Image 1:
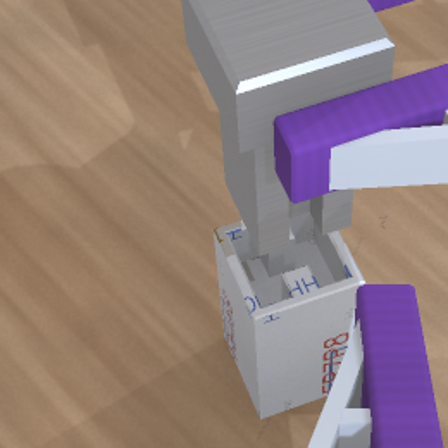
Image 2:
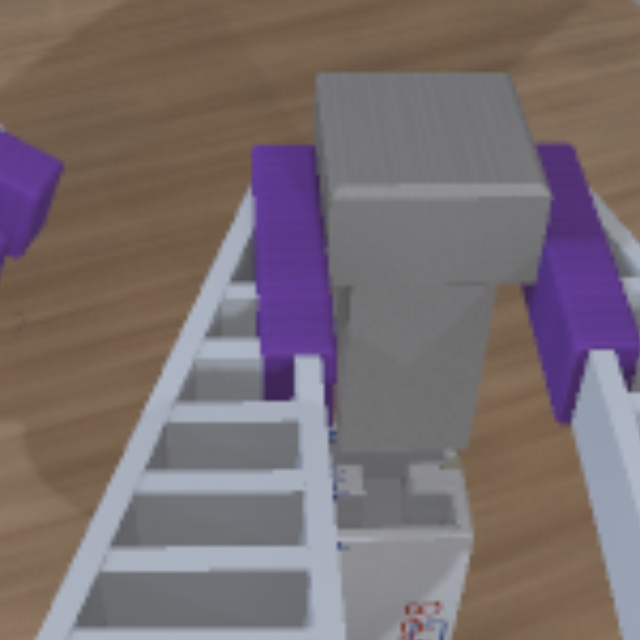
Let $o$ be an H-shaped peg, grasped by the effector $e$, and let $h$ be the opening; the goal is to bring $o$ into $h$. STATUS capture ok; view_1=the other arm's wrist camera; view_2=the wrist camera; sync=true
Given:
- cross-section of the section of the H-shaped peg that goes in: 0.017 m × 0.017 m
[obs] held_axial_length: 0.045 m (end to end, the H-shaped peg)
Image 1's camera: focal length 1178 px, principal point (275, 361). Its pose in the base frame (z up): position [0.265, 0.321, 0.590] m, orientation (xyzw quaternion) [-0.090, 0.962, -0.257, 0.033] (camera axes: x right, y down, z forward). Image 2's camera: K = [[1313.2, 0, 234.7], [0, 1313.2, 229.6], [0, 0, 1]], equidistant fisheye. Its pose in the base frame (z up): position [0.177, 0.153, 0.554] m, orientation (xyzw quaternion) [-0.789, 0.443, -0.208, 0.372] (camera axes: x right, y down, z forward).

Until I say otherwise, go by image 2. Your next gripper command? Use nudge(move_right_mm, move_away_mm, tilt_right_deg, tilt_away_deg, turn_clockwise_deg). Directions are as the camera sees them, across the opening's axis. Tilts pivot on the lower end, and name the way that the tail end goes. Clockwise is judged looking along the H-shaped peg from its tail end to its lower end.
nudge(0.1, -0.1, 0, 0, 0)
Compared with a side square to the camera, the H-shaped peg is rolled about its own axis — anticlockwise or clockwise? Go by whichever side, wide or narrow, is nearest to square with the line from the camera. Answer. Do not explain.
anticlockwise
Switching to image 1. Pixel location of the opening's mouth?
(288, 254)
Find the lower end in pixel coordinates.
(287, 204)
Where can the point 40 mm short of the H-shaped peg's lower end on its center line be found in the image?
(285, 35)
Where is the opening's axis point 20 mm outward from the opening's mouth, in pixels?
(287, 186)
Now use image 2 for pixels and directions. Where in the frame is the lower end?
(396, 403)
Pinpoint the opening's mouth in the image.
(388, 477)
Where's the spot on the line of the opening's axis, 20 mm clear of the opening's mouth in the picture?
(400, 379)
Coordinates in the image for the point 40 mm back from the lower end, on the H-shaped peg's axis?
(424, 163)
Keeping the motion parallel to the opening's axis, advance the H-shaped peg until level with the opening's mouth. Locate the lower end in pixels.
(387, 476)
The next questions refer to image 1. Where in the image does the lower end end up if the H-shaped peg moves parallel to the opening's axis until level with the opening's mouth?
(288, 254)
